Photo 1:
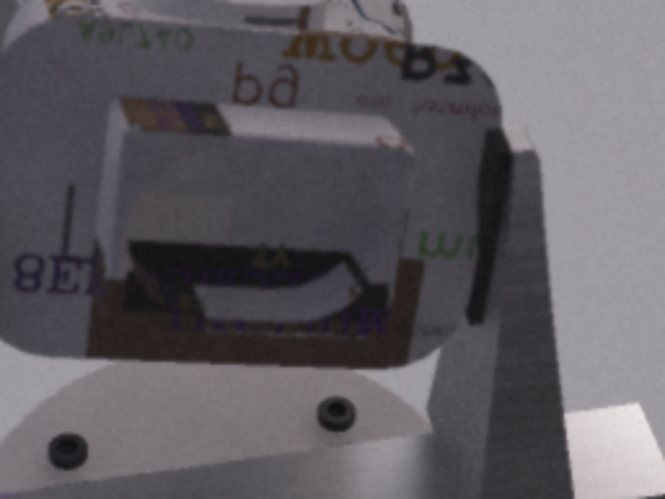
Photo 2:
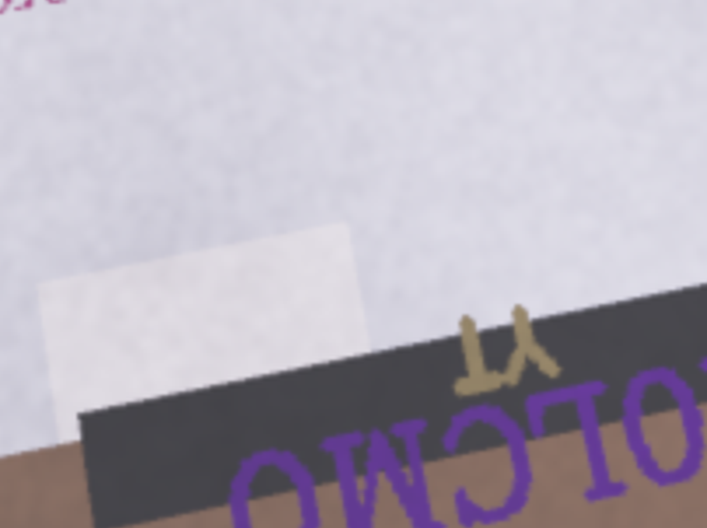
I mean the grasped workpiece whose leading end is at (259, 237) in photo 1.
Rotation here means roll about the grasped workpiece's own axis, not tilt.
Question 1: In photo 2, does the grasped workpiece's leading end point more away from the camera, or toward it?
away

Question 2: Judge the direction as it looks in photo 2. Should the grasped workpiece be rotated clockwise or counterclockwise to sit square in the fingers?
clockwise

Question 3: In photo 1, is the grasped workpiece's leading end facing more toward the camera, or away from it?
toward

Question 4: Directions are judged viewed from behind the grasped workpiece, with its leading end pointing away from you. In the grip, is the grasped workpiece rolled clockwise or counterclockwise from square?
counterclockwise
